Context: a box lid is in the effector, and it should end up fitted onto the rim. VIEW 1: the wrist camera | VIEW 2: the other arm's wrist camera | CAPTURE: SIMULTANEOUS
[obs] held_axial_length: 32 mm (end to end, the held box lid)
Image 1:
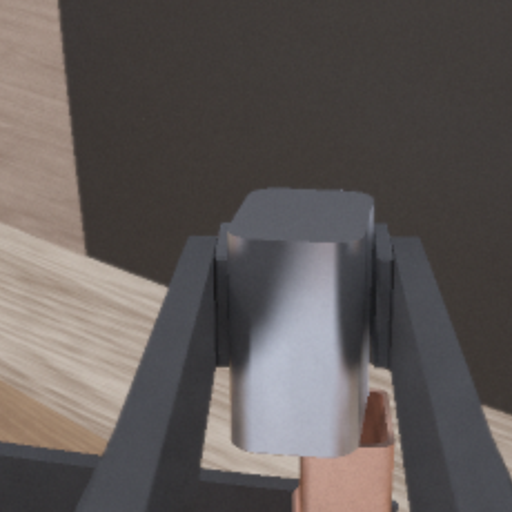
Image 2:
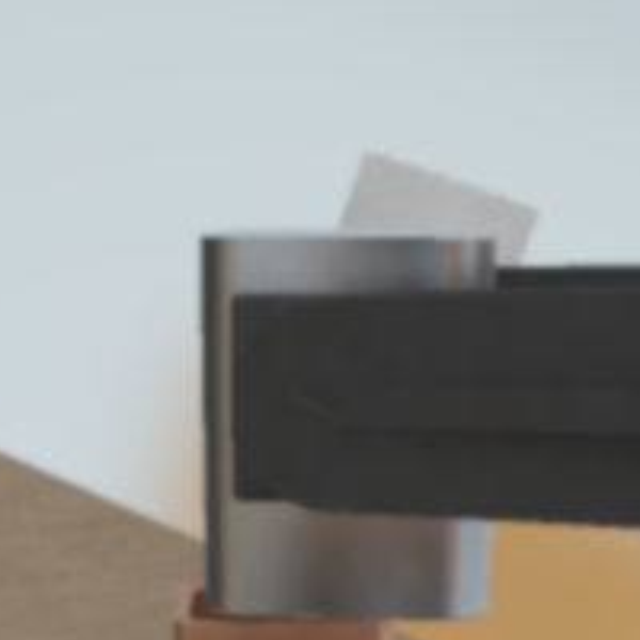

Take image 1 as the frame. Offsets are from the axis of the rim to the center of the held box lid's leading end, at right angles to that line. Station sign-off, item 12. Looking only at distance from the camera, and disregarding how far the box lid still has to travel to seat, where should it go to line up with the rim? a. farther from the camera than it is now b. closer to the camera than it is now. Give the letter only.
a

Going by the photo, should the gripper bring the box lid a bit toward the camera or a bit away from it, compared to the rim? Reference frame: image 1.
A bit away from the camera, 6 mm.

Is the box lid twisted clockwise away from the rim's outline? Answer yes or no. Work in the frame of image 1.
Yes

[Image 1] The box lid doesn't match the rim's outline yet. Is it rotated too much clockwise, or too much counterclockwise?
It's rotated too much clockwise.

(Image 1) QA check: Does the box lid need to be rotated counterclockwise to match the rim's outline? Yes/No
Yes

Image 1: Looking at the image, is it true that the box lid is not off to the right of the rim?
Yes

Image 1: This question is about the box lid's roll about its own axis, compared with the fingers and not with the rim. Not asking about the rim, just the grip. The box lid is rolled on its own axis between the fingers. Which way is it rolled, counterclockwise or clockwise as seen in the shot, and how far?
Clockwise, 7°

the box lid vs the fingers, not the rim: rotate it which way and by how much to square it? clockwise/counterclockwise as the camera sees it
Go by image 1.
counterclockwise, 7°

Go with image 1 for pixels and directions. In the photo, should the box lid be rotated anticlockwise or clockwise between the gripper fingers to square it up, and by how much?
It should be rotated 7° anticlockwise between the fingers.
